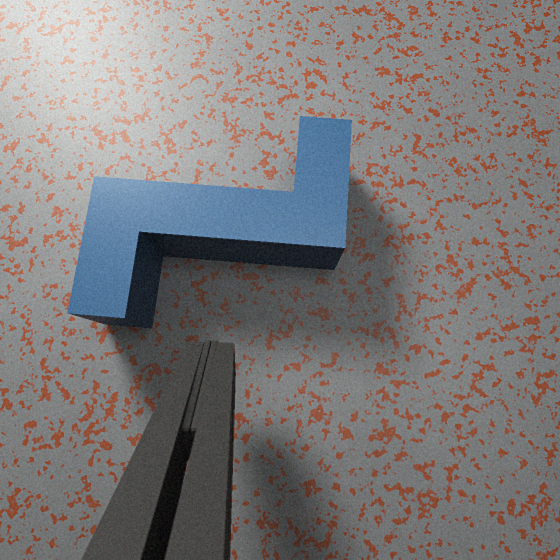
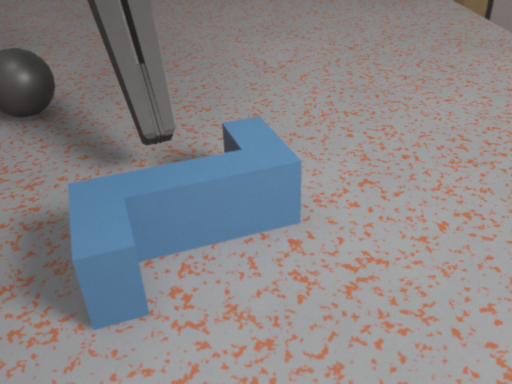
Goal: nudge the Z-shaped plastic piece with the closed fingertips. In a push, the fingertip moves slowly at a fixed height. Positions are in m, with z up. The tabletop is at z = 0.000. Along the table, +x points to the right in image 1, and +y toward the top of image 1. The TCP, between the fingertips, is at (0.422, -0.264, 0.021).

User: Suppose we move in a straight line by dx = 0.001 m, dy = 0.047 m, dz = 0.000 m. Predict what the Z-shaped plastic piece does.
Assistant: It slides along with almost no turn.
